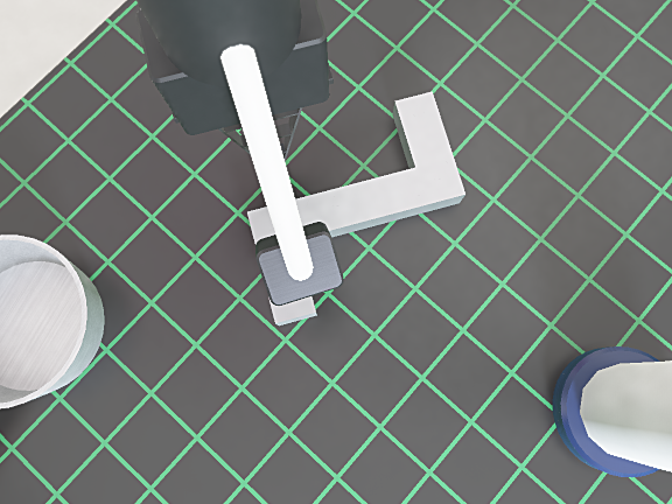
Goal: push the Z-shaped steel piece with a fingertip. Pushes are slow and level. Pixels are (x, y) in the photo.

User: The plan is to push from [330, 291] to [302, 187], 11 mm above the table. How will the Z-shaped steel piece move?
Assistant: It slides, and turns clockwise by about 25° (seen from above).
